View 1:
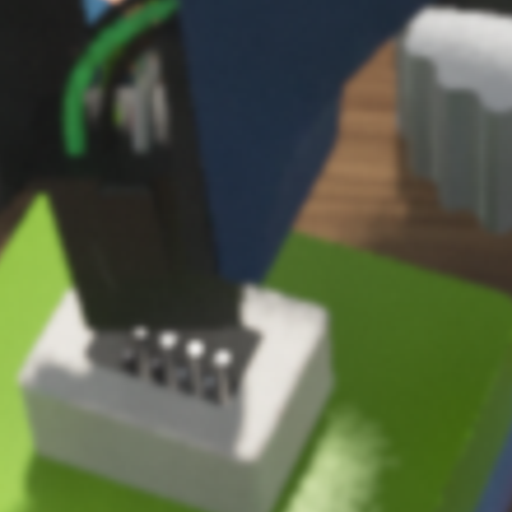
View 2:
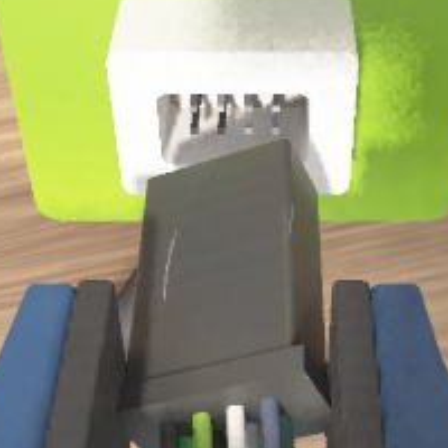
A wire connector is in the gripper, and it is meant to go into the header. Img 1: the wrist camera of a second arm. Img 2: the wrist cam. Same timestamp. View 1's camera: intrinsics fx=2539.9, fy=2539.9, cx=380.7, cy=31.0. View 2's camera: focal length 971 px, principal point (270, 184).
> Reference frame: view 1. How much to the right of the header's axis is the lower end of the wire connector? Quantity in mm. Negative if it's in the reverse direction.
0.0

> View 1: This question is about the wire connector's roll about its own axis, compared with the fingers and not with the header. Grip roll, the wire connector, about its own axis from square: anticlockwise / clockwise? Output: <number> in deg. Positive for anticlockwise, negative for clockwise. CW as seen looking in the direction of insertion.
22
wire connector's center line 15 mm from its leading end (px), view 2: (228, 331)
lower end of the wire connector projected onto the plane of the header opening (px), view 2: (235, 131)

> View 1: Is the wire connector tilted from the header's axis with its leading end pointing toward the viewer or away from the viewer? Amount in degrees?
away, 5°

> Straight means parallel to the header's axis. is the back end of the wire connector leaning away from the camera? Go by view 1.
no
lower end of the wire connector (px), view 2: (232, 185)

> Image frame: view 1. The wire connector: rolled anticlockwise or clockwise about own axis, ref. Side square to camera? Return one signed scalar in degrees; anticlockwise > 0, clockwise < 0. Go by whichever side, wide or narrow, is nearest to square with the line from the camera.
-14
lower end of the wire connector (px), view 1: (166, 292)

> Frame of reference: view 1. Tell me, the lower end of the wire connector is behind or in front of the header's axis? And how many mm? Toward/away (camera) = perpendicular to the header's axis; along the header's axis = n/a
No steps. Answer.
in front, 0.1 mm
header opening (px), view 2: (234, 130)
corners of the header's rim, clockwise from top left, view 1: (121, 284), (268, 331), (228, 408), (78, 358)
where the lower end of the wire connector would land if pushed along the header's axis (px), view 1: (174, 346)
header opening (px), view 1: (173, 345)

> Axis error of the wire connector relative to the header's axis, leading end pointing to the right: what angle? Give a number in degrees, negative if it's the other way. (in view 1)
3

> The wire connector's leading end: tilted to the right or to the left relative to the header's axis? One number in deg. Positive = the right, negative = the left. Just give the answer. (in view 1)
3
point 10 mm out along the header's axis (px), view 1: (162, 272)
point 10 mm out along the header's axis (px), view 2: (230, 204)

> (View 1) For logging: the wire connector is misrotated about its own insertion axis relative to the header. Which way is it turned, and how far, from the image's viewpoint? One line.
counterclockwise 22 degrees

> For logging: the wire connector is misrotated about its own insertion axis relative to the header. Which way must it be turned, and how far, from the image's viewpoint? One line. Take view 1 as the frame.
clockwise 22 degrees
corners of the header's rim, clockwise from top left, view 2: (155, 93), (310, 93), (308, 164), (162, 164)
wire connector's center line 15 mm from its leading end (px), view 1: (141, 189)

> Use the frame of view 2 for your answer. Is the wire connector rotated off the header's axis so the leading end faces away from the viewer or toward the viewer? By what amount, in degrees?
toward, 5°
